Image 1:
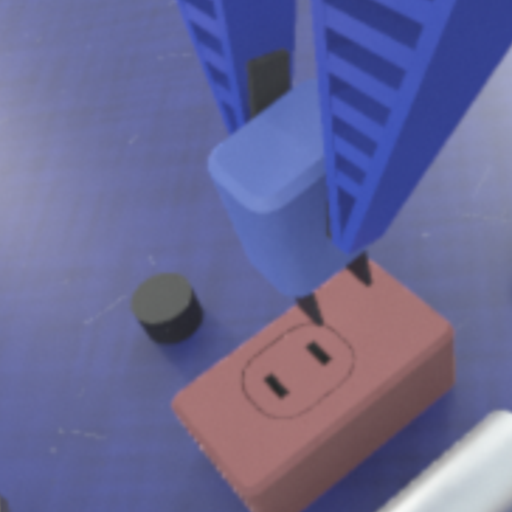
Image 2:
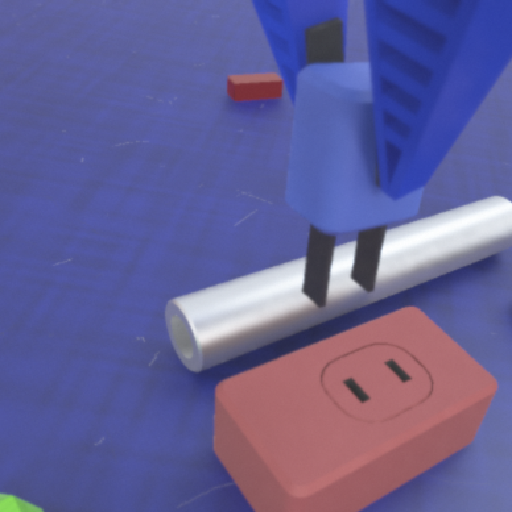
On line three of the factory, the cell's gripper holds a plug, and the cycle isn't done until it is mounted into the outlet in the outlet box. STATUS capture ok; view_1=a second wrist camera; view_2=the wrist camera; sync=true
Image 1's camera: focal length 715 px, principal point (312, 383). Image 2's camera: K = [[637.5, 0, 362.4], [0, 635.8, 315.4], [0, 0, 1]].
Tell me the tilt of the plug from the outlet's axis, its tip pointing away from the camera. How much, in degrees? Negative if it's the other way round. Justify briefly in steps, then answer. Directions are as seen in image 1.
If it were straight, the plug would be seen about 40° from end-on
It's seen about 33° from end-on
Its tail end leans 40 - 33 = 7° towards the camera, so its tip points away from the camera
=> 7
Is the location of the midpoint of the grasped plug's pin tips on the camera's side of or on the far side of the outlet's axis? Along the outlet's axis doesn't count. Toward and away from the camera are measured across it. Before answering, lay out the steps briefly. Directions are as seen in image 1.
Image 1: tip at (336, 296), outlet at (297, 369)
Image 2: tip at (337, 292), outlet at (377, 380)
Let g be the gap along the axis, d the offset away from image 1's camera, and s the offset to the right in image 1
s ≈ 12.6 mm
In image 1 it looks 10.7 mm out along the axis: 0.57 g + 0.82 d - 0.05 s = 10.7
In image 2 it looks 15.1 mm out along the axis: 0.69 g - 0.64 d - 0.32 s = 15.1
Solving: g = 24.7 mm, d = -3.3 mm
=> camera's side
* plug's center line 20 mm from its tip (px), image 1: (318, 236)
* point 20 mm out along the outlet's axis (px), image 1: (277, 317)
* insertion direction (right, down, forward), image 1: [0.19, 0.52, 0.83]
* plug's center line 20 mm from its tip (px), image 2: (352, 205)
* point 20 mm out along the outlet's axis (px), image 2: (395, 317)
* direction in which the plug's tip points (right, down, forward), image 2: [-0.16, 0.81, 0.56]
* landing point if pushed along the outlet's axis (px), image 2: (322, 373)
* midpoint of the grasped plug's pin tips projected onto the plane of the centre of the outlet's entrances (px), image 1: (353, 363)
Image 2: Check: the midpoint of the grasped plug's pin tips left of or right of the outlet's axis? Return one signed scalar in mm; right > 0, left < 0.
-12.9
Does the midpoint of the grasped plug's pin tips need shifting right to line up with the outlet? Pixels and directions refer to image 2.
yes
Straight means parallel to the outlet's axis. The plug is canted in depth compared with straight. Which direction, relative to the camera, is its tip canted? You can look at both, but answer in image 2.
Toward the camera
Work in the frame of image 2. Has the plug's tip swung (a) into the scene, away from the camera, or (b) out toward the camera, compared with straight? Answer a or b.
b
